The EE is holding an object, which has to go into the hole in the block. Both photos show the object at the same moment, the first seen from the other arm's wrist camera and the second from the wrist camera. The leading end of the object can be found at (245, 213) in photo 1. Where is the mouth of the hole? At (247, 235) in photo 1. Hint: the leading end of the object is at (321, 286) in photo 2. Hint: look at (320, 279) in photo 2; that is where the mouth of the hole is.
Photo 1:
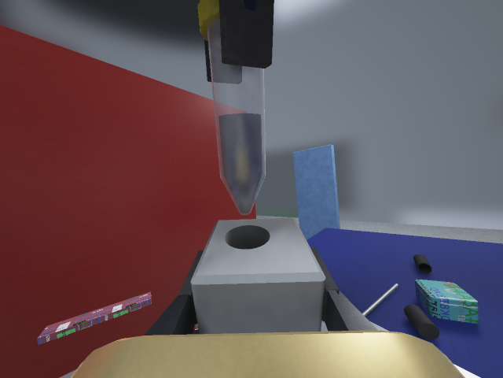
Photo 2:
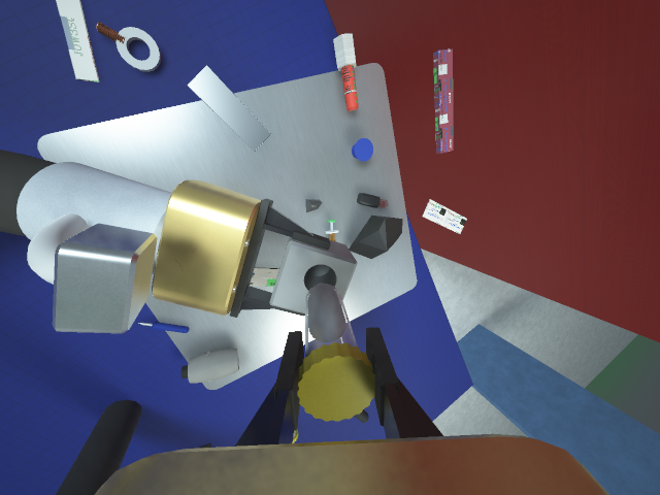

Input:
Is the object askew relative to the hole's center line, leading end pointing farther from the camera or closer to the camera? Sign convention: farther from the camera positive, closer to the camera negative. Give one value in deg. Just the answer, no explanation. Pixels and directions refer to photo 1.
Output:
0
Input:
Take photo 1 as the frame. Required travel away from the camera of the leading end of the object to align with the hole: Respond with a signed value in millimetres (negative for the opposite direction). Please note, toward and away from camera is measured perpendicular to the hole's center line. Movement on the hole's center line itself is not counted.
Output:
0.4
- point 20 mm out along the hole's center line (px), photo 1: (245, 200)
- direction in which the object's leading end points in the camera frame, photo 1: [0.04, 0.96, 0.27]
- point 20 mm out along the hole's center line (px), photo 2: (322, 292)
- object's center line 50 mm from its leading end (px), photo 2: (328, 331)
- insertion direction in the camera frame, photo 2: [-0.10, -0.26, 0.96]
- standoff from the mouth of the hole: 13.3 mm
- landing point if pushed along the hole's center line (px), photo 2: (320, 279)
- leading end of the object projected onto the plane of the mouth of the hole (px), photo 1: (246, 236)
